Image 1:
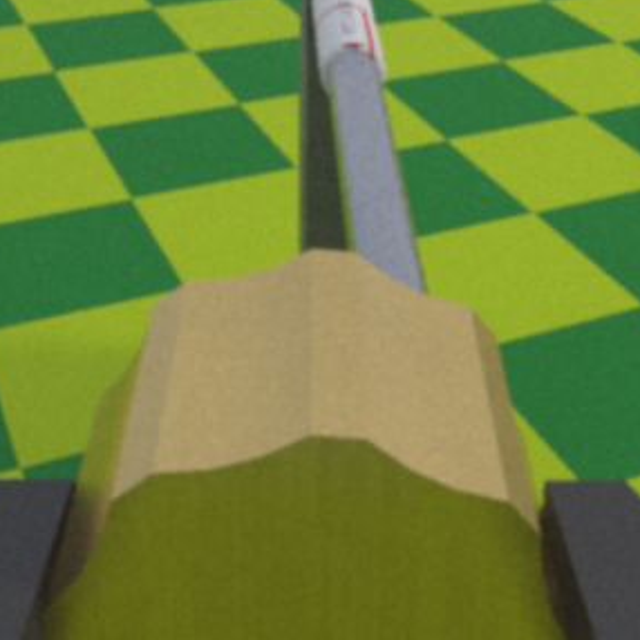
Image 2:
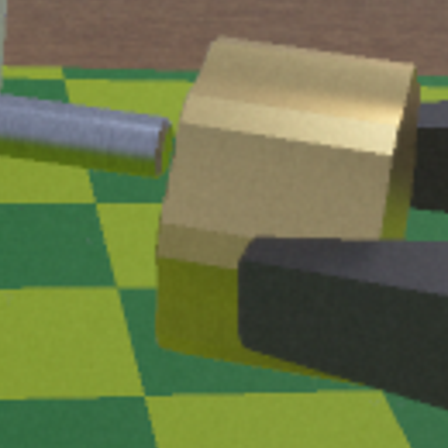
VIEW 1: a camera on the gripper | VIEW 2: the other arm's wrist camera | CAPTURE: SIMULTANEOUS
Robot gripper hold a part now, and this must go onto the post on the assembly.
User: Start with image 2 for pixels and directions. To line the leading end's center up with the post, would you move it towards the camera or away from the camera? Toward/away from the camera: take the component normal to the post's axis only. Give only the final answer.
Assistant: away

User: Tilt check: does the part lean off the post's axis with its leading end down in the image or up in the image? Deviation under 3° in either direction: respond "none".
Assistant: none

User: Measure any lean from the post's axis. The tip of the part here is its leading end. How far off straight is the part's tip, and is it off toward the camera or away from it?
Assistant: 2°, away from the camera

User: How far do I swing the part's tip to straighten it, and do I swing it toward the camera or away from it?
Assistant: 2°, toward the camera
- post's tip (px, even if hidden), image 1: (405, 375)
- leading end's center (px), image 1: (311, 431)
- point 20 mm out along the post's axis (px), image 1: (434, 545)
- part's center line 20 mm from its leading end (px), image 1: (309, 623)
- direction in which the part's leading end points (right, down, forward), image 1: [-0.01, -0.39, 0.92]
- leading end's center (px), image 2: (196, 193)
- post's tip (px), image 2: (167, 148)
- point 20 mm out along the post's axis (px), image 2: (339, 173)
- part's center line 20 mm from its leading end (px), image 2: (375, 222)
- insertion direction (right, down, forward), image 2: [-0.99, -0.12, 0.11]
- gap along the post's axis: 5.2 mm
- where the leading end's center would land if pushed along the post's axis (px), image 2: (150, 186)
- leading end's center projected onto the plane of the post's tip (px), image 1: (308, 392)
